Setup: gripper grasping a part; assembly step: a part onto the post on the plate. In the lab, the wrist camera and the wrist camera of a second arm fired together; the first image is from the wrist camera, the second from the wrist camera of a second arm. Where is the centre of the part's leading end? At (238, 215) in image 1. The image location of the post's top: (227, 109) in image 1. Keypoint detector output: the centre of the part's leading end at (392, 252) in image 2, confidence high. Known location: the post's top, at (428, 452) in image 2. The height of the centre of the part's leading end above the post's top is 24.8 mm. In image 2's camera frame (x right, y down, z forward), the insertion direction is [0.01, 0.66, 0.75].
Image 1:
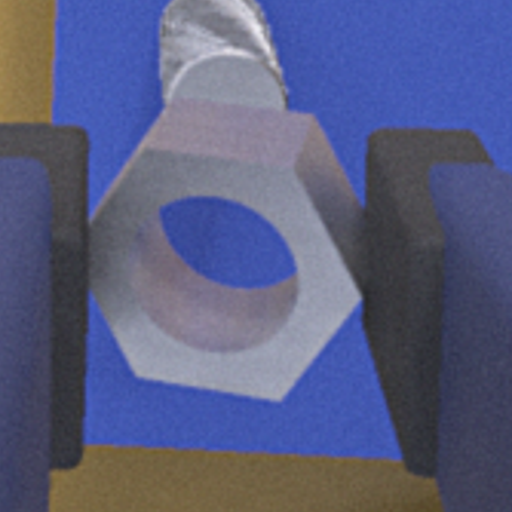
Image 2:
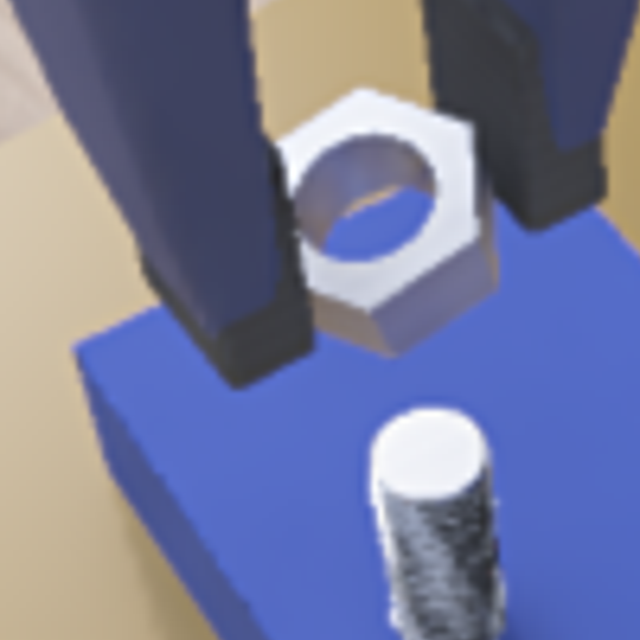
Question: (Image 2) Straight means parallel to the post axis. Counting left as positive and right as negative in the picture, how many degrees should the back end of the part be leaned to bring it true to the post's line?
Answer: -10°
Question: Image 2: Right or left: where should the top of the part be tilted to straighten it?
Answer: right
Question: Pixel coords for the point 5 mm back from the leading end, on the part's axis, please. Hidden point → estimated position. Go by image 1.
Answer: (223, 249)
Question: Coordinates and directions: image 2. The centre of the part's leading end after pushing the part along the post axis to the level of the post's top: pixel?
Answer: (420, 454)
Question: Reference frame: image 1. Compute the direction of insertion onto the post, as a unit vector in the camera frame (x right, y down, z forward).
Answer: [0.03, -0.16, 0.99]
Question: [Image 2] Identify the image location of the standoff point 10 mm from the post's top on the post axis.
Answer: (418, 375)
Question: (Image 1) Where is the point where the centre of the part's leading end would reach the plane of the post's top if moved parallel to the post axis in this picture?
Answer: (219, 106)
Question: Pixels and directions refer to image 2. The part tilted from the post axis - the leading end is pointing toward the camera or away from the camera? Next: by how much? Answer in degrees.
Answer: away, 12°
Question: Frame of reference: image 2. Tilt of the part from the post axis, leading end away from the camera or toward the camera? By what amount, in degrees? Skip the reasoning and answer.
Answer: away, 12°
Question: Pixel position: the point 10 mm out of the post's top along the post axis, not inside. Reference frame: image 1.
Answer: (234, 149)
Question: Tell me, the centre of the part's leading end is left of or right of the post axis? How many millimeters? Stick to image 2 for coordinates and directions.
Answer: left, 0.7 mm
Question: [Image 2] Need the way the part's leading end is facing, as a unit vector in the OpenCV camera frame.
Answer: [0.14, 0.46, 0.88]
